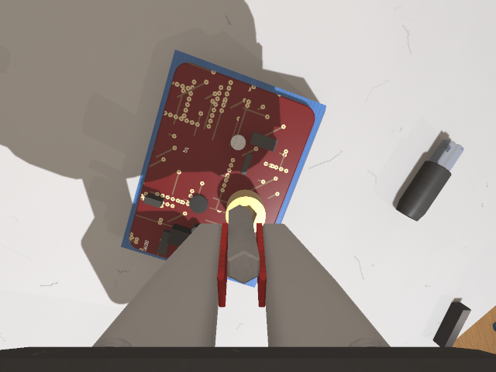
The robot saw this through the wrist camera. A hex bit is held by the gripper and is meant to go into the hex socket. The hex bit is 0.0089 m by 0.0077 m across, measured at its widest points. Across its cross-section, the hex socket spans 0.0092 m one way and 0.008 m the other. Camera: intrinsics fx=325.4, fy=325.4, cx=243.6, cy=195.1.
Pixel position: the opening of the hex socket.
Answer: [245, 215]

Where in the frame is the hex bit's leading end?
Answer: [239, 216]

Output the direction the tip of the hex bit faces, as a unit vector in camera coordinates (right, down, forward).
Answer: [-0.04, -0.25, 0.97]

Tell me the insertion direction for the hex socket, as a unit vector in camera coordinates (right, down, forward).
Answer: [-0.02, -0.25, 0.97]

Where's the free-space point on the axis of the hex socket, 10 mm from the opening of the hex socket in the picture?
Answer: [246, 224]

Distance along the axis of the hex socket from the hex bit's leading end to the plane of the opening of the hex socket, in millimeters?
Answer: 11.6 mm

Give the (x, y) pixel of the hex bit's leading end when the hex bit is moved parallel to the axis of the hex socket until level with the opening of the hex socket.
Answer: [239, 206]

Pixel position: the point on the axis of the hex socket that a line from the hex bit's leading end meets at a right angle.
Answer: [246, 225]

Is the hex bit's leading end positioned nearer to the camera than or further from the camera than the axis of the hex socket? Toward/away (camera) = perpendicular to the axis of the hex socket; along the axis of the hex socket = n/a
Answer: nearer

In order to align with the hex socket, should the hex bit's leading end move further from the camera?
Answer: yes

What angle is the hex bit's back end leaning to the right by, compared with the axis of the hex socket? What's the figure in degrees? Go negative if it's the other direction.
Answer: +1

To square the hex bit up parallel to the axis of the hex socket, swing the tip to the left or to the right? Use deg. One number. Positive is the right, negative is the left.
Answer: +1

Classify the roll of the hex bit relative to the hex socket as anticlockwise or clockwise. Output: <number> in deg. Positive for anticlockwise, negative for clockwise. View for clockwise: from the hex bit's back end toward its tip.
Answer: +19

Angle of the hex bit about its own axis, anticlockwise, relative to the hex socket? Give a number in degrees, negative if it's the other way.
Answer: +19

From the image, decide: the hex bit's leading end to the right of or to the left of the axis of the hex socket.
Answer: left

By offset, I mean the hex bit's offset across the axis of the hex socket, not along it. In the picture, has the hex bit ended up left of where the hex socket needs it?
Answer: Yes

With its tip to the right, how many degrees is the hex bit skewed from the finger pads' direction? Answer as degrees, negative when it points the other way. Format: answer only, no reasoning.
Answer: -2

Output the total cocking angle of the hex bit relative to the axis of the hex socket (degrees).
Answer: 1
